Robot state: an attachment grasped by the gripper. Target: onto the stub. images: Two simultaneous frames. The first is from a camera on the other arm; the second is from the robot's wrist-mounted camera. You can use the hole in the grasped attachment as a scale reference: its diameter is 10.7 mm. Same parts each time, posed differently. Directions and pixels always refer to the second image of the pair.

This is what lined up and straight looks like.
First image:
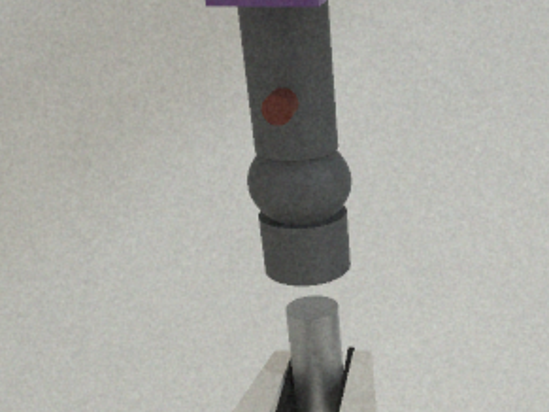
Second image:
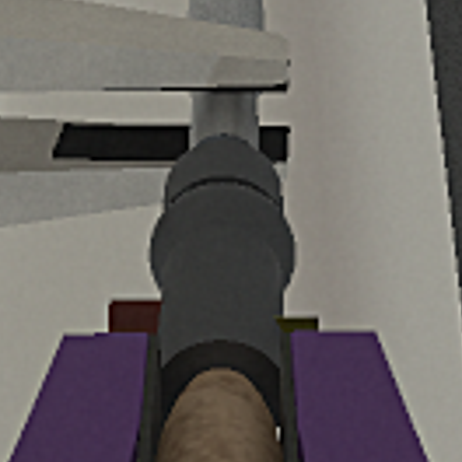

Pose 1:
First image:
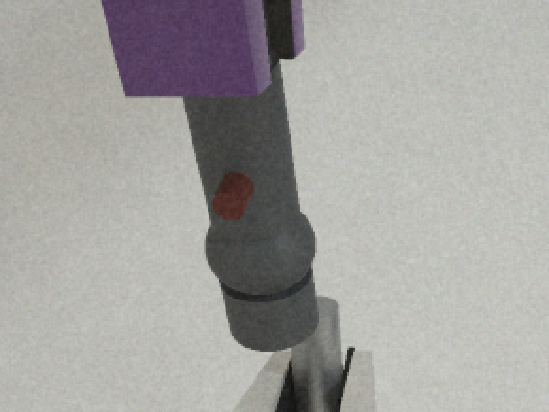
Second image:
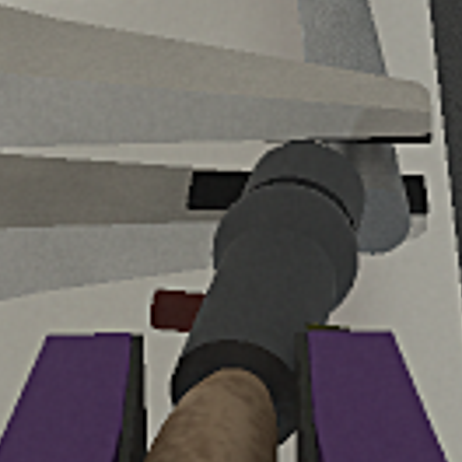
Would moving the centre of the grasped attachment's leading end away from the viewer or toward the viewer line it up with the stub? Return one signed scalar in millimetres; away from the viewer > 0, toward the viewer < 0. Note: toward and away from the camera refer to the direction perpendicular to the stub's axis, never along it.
6.5
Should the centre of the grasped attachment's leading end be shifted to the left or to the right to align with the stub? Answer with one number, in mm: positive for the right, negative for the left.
8.5
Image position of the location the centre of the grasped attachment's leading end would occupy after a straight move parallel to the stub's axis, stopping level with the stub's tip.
(306, 188)
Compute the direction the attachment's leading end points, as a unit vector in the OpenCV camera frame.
[0.19, -0.40, 0.90]
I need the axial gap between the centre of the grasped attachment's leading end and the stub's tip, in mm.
1.7

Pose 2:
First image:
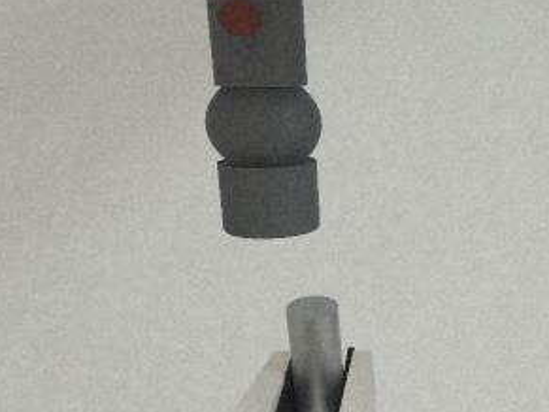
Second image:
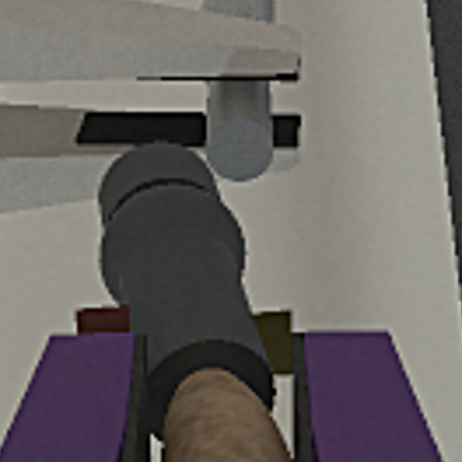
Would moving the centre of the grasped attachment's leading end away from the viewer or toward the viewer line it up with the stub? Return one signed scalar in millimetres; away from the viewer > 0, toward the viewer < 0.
2.5
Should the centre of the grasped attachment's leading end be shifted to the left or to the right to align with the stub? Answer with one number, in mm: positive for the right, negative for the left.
11.3
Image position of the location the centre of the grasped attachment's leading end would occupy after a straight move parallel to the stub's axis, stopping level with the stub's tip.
(164, 132)
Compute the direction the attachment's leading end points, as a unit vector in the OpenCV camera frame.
[-0.16, -0.40, 0.90]
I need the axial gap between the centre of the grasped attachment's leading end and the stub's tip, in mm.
20.8

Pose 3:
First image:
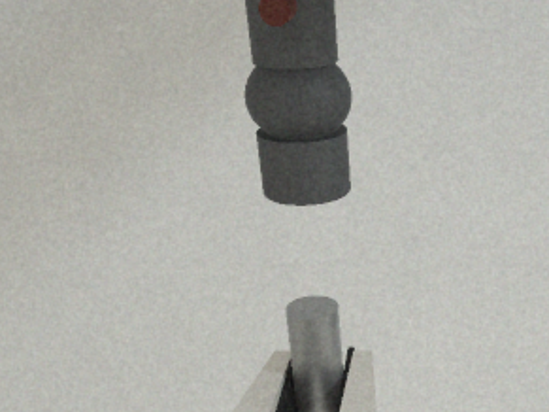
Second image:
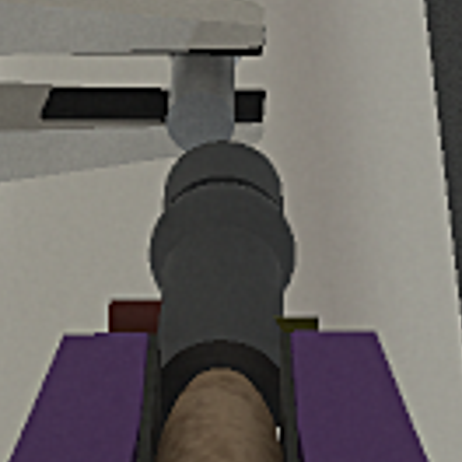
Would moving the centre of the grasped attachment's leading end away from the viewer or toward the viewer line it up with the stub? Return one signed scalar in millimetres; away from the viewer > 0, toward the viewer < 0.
-0.3
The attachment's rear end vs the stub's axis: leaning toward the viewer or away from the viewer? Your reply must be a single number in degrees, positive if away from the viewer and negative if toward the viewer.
0
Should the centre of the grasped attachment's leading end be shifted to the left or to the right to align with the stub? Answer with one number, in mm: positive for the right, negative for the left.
-3.5
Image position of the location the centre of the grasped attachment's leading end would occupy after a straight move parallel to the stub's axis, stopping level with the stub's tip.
(224, 126)
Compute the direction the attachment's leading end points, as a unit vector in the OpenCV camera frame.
[-0.01, -0.40, 0.92]
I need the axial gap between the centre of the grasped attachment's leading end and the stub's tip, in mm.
22.3

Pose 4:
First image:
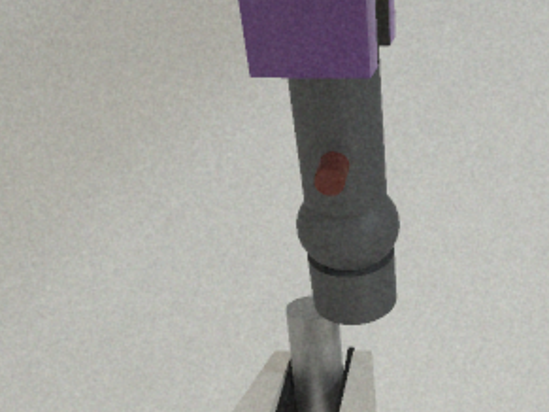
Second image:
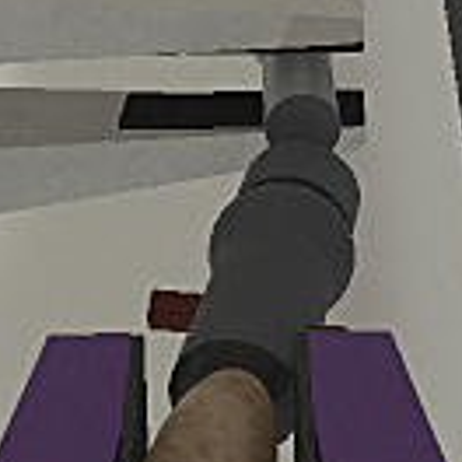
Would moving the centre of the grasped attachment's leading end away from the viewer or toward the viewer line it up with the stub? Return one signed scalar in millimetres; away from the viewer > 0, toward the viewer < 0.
-8.6
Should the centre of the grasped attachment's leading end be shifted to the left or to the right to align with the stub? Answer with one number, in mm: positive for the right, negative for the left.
1.1
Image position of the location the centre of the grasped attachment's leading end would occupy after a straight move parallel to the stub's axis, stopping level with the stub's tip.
(300, 187)
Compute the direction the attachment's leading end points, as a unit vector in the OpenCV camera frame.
[0.18, -0.40, 0.90]
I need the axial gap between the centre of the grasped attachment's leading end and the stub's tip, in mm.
1.9

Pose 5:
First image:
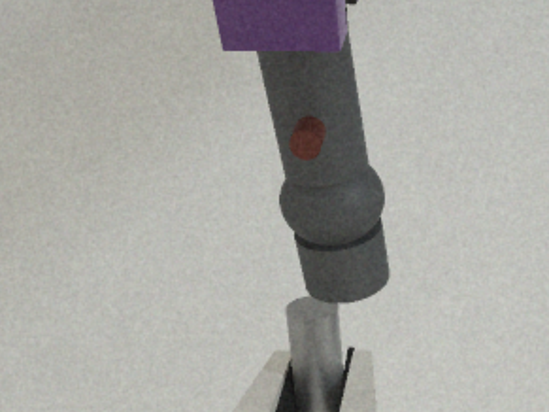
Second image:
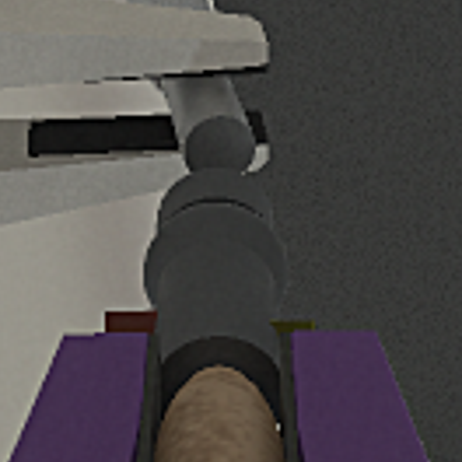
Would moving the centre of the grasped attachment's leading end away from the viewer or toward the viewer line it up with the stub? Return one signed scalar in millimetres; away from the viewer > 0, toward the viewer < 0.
-6.8
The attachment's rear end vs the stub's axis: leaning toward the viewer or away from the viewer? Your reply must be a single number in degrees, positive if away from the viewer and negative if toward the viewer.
-7
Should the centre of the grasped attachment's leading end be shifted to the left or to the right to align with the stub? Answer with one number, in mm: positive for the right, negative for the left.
3.7
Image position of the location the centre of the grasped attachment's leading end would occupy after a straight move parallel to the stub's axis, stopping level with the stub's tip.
(208, 200)
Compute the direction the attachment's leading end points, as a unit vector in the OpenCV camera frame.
[-0.02, -0.32, 0.95]
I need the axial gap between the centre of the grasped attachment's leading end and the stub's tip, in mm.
6.7
